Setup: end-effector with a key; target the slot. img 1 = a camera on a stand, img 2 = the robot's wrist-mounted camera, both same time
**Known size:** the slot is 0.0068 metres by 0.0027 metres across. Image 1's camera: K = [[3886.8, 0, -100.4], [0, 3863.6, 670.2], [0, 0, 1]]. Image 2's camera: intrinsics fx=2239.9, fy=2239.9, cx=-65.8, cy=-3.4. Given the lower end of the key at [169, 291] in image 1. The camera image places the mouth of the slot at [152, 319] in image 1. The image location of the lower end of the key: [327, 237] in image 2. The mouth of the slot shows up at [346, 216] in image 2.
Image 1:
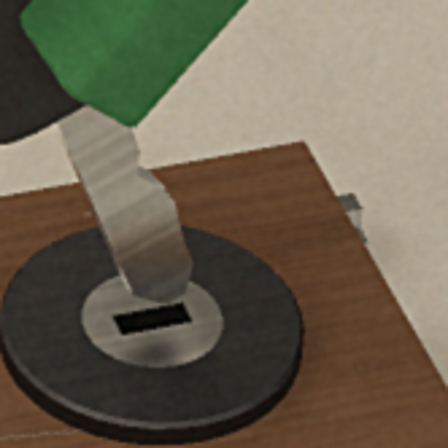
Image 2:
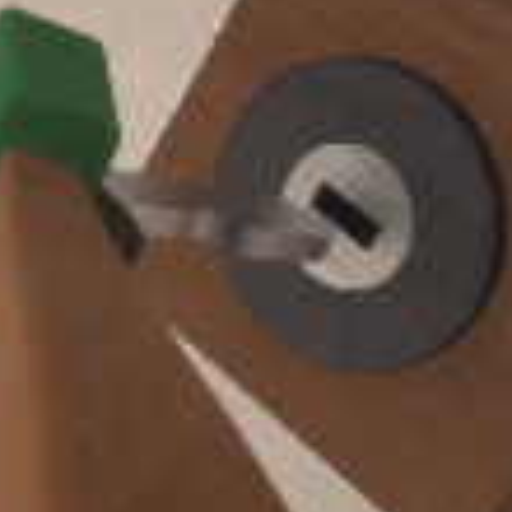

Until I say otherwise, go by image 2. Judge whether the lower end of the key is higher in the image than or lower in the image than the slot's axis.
lower
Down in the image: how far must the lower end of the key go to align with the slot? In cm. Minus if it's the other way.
-0.13
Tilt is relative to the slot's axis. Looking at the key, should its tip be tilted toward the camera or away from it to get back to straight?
away
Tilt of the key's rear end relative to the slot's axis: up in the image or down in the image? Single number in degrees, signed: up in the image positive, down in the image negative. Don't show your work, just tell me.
16.9
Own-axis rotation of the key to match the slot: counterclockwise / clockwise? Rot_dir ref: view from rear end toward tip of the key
clockwise
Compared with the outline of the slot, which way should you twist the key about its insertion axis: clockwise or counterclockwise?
Twist it clockwise.
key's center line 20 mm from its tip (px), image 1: [104, 139]
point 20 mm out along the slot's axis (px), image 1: [169, 147]
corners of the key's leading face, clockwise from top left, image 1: [154, 288], [173, 277], [185, 294], [165, 305]
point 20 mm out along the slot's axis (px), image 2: [223, 246]
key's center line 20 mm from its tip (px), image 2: [146, 207]
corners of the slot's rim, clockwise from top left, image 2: [324, 179], [384, 227], [368, 253], [308, 205]
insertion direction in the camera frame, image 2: [0.62, -0.04, 0.78]
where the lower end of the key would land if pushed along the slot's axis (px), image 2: [349, 231]
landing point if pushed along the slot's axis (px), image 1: [166, 323]
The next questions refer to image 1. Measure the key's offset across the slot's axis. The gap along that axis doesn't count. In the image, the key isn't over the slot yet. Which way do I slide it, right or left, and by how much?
Left, 1.3 mm
